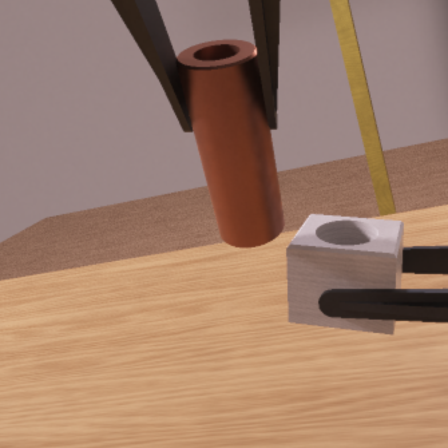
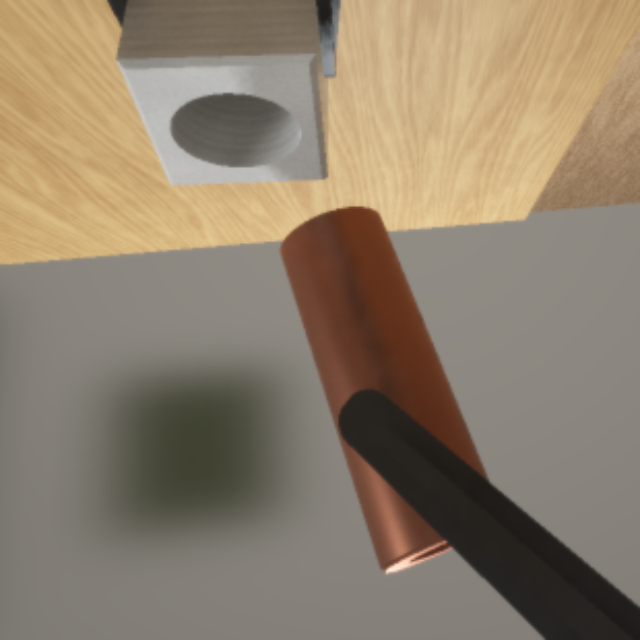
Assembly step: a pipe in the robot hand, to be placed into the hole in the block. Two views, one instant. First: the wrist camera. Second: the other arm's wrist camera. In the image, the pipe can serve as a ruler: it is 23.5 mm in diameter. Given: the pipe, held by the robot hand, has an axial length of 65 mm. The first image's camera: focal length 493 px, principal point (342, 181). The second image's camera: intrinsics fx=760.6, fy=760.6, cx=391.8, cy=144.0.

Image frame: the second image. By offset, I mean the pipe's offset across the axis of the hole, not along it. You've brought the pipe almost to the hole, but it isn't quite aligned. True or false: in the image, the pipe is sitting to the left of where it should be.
False
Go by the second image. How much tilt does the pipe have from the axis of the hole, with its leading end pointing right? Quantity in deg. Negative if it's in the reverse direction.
-17
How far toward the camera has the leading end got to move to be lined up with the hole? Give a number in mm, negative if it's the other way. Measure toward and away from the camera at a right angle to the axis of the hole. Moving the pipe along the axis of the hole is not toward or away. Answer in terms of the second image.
30
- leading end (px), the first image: (252, 226)
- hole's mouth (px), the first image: (346, 232)
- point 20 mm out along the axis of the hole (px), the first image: (347, 182)
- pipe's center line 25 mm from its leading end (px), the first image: (240, 168)
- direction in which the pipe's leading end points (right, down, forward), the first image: [0.06, 0.82, 0.57]
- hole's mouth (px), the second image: (236, 132)
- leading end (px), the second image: (331, 237)
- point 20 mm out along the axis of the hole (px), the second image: (228, 226)
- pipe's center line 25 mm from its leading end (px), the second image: (369, 340)
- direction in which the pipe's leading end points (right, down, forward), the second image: [-0.35, -0.78, 0.52]
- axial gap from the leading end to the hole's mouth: 6 mm
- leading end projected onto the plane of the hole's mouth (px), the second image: (331, 211)
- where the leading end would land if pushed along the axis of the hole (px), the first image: (253, 242)
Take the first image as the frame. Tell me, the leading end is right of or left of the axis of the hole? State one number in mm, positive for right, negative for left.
-35
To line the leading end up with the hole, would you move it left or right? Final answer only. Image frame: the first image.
right
